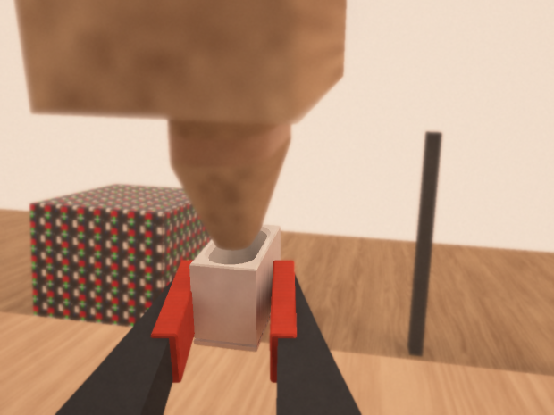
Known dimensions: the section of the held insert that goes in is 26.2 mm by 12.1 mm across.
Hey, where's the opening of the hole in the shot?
(239, 242)
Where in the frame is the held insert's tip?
(239, 234)
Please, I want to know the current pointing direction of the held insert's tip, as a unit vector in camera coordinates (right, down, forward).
[-0.01, 0.95, 0.31]
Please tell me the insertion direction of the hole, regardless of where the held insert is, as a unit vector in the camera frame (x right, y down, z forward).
[-0.01, 0.95, 0.31]
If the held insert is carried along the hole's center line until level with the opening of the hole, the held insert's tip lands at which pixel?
(242, 397)
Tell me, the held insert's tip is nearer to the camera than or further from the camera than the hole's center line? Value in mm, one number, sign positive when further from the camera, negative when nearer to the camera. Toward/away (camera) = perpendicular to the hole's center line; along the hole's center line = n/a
-63
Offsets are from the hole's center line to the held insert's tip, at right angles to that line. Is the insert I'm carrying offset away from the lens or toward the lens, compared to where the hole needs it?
It's offset toward the lens.
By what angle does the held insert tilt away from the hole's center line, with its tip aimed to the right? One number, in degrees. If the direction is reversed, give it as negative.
0.1
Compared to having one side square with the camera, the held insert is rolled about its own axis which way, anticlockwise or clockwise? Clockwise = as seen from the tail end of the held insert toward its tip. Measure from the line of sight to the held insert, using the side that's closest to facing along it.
Clockwise
